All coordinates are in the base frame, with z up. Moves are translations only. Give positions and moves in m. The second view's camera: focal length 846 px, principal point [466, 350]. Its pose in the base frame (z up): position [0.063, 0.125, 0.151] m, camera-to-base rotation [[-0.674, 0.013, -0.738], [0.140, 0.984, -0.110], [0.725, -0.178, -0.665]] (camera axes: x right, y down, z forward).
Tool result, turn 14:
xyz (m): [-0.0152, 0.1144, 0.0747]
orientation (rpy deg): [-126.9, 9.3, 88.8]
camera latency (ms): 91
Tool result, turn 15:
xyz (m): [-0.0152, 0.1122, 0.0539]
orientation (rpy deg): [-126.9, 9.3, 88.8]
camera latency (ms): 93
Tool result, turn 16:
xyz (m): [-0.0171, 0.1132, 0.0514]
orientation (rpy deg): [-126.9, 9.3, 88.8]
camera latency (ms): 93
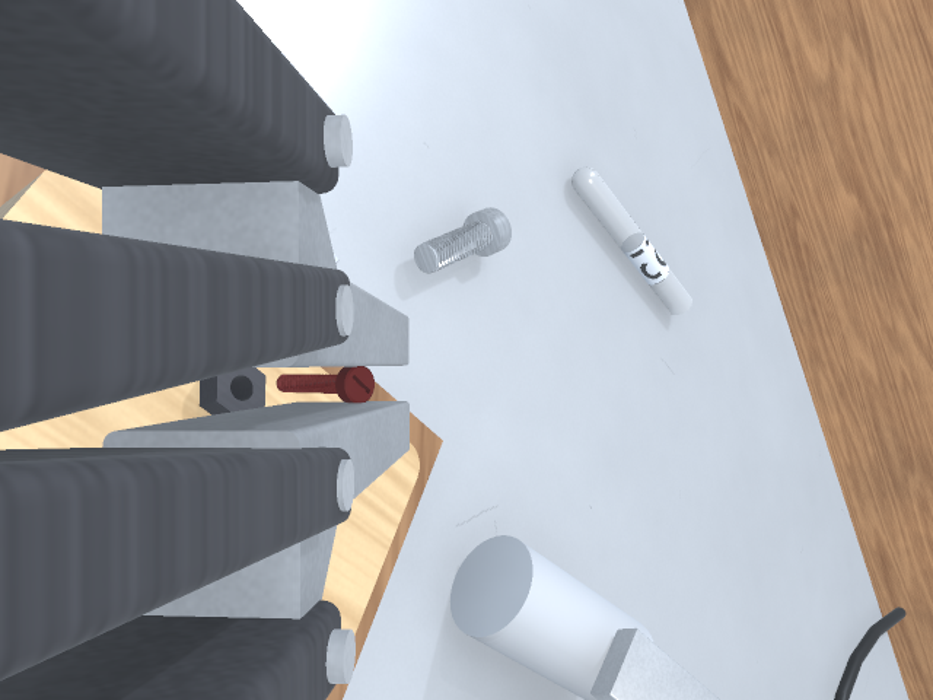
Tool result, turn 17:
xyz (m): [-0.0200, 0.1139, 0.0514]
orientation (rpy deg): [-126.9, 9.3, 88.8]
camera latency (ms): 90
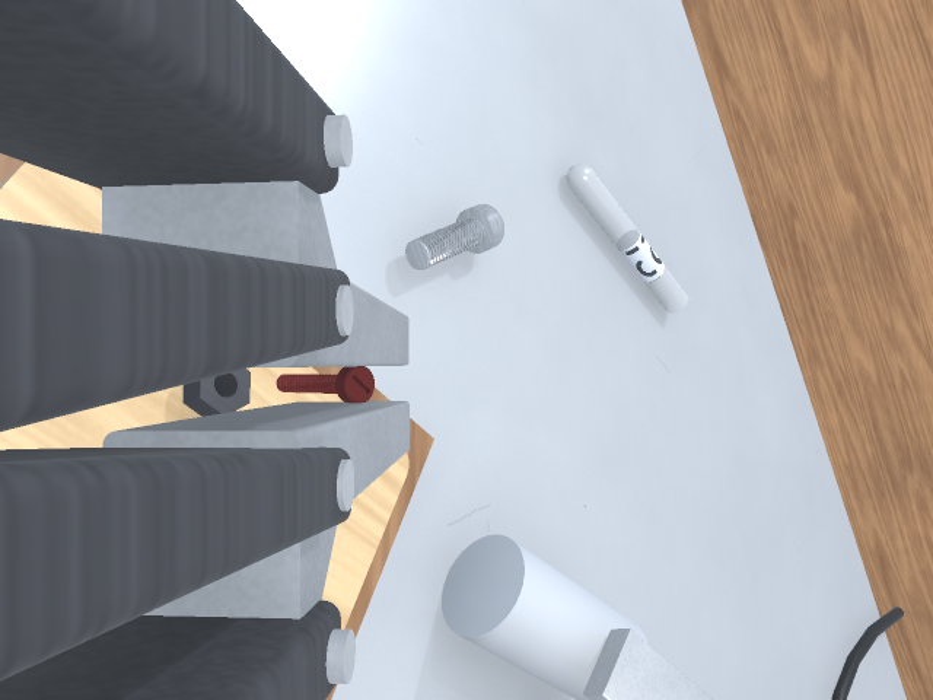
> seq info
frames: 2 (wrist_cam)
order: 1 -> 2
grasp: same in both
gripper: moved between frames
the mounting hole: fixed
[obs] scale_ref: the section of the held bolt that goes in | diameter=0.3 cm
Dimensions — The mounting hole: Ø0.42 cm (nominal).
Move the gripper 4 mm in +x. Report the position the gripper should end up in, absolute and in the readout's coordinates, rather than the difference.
[-0.0160, 0.1139, 0.0514]

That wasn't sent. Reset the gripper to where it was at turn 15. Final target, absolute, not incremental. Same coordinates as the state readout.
[-0.0152, 0.1122, 0.0539]
